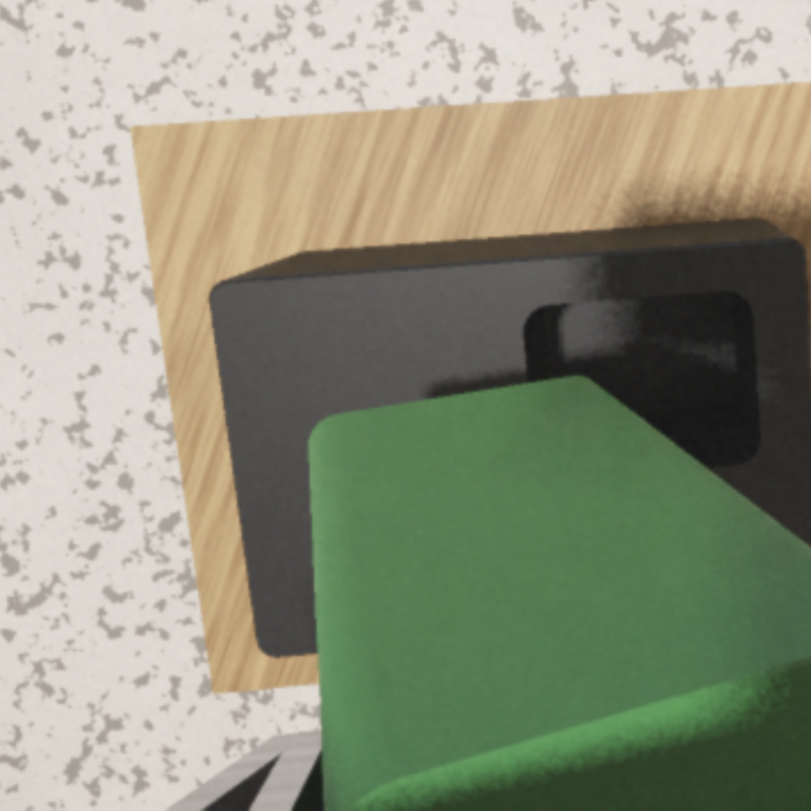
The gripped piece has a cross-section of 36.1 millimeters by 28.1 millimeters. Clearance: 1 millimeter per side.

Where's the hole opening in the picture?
[643, 386]

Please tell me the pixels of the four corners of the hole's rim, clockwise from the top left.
[520, 306], [751, 288], [762, 463], [536, 483]

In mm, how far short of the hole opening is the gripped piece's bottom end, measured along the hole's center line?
Hard to tell from nearly end-on: about 30 to 48 mm. A side view would help.

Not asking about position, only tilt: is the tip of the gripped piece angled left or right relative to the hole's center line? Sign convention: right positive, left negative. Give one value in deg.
-17.6

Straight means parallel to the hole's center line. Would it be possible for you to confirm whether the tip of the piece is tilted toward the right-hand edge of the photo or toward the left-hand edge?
It is tilted toward the left-hand edge.

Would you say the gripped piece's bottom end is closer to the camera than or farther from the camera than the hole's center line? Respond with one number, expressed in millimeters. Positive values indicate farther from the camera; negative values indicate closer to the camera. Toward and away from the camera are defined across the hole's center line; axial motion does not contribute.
+8.7

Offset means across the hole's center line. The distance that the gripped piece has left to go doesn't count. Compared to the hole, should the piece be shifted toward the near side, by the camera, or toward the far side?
Toward the near side, 8.7 mm.

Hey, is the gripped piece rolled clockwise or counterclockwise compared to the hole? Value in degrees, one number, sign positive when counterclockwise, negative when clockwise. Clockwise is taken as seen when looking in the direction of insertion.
0.0

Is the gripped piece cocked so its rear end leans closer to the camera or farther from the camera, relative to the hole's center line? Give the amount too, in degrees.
closer, 5.2°

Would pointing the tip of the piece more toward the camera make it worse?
No

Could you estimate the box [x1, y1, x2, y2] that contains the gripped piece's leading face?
[304, 371, 615, 641]

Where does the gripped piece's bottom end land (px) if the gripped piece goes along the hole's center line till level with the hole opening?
[508, 413]

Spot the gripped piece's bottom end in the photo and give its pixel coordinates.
[471, 501]

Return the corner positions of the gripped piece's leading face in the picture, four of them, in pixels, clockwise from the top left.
[304, 418], [598, 371], [615, 573], [333, 641]

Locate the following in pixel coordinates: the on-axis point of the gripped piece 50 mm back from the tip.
[575, 706]
